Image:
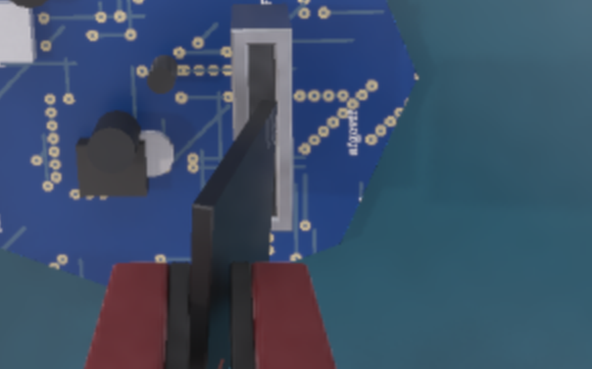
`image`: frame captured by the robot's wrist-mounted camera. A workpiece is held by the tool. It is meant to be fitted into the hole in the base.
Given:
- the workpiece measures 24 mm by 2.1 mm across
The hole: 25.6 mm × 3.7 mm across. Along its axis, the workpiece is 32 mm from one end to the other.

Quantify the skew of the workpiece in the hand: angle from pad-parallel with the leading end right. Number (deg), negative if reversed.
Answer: 15
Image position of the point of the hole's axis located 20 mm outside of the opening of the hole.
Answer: [266, 203]
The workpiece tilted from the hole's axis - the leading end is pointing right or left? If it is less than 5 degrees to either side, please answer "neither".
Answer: right
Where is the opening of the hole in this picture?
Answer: [262, 134]
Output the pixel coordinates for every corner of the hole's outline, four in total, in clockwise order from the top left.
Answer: [247, 45], [274, 45], [277, 218], [251, 218]
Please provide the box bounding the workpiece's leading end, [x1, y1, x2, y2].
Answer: [253, 99, 278, 269]
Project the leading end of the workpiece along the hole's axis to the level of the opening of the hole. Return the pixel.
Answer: [264, 168]
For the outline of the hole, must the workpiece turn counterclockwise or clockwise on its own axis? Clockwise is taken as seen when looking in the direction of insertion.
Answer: counterclockwise
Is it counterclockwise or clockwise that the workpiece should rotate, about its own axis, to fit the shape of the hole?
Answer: counterclockwise
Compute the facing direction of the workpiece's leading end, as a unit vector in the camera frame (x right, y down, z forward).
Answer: [0.27, -0.19, 0.95]
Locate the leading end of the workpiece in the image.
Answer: [265, 185]
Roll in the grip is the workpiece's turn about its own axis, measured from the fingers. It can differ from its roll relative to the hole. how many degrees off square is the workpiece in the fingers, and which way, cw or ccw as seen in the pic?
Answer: 2° cw
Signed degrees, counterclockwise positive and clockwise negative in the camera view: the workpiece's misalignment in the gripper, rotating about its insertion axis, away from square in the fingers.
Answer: -2°
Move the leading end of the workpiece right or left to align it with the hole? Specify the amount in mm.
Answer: left, 0.1 mm
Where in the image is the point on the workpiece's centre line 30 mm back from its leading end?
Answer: [203, 309]
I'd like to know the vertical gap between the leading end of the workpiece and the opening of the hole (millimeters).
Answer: 5.4 mm
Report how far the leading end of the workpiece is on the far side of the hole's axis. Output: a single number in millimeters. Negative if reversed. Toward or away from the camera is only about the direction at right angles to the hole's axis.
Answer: 5.0
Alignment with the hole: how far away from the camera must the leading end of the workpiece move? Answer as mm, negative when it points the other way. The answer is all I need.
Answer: -5.0
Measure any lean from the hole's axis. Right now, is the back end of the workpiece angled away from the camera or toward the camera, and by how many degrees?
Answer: Toward the camera, 3 degrees
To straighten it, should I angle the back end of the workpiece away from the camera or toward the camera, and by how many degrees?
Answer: Away from the camera, 3 degrees
